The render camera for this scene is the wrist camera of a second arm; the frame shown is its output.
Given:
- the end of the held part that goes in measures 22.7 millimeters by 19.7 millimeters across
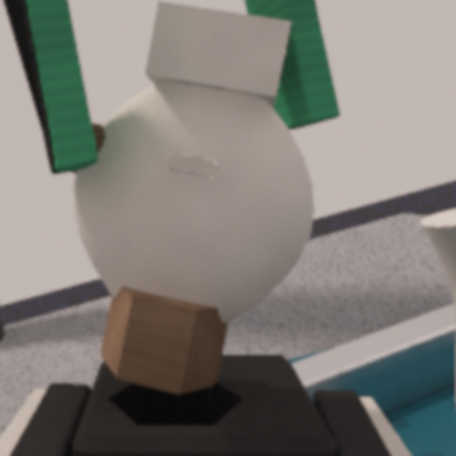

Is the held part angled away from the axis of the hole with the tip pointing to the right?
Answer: No

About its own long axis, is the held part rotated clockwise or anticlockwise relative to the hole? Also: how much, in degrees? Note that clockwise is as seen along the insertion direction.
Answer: 8° clockwise

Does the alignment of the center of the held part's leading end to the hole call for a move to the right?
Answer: Yes

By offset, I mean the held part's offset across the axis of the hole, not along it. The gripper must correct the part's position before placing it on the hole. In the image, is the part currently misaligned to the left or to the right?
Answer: To the left

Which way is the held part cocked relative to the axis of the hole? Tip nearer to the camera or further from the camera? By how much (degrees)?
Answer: 3° nearer
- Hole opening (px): (175, 398)
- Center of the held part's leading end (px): (157, 371)
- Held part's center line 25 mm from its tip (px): (183, 238)
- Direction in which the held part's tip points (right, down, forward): [-0.20, 0.98, -0.09]
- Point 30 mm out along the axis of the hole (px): (176, 234)
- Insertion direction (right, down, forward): [-0.01, 1.00, -0.03]
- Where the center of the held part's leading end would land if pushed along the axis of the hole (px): (156, 394)
